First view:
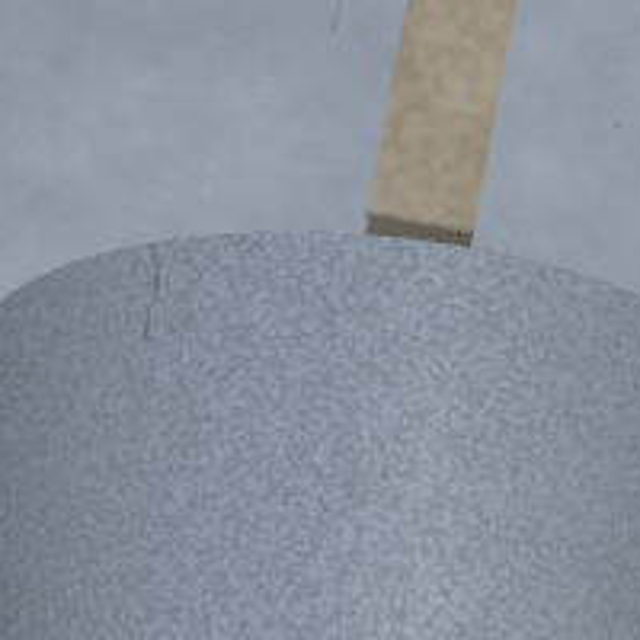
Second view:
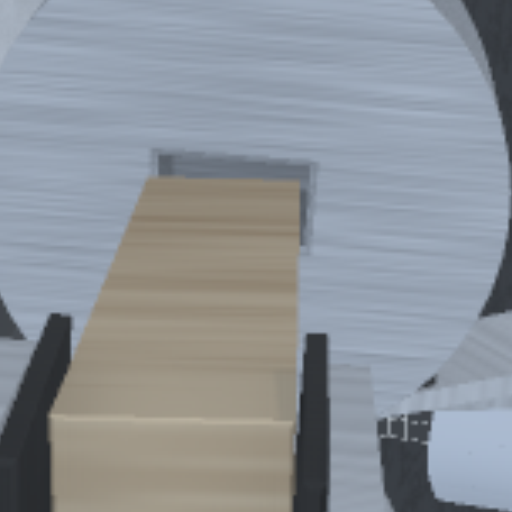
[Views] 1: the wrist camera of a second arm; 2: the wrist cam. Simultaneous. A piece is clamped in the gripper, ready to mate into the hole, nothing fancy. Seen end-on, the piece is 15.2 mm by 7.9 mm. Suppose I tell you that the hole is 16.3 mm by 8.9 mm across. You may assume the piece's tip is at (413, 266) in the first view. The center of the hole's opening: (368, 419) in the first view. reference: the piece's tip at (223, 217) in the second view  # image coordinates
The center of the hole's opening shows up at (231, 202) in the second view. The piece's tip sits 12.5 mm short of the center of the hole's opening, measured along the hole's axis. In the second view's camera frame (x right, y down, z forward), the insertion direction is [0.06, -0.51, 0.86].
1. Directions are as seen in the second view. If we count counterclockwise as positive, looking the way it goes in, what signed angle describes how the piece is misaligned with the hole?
3°
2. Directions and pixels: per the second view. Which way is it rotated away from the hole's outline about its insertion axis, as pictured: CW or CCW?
CCW
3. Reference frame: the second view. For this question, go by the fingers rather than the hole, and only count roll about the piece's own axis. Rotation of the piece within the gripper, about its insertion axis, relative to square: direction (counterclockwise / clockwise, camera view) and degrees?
counterclockwise, 3°
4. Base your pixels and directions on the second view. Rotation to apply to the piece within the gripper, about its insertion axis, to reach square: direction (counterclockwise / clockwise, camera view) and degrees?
clockwise, 3°
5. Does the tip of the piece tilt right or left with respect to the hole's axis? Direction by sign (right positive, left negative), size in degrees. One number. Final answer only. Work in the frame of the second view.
0
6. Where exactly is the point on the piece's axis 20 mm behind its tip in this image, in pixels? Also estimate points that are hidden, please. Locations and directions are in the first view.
(459, 26)
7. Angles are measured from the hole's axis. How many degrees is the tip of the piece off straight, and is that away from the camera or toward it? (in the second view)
6°, away from the camera
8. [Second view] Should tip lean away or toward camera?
toward
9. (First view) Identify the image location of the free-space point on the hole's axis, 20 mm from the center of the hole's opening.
(388, 172)
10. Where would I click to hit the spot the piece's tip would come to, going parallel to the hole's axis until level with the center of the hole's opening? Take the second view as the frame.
(231, 179)
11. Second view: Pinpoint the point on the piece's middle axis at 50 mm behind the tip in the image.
(195, 360)
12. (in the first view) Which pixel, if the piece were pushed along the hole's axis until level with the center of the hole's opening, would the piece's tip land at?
(402, 421)
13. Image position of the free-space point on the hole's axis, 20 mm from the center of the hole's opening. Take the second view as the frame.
(218, 266)
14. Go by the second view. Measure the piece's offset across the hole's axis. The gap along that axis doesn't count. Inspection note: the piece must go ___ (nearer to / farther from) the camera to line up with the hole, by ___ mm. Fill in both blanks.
Farther from, 2.5 mm
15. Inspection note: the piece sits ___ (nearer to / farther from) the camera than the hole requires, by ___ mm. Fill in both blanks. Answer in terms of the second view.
Nearer to, 2.5 mm
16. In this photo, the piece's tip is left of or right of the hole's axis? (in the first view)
Right
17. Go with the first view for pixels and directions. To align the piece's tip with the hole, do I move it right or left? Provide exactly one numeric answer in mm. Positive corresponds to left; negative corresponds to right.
2.5
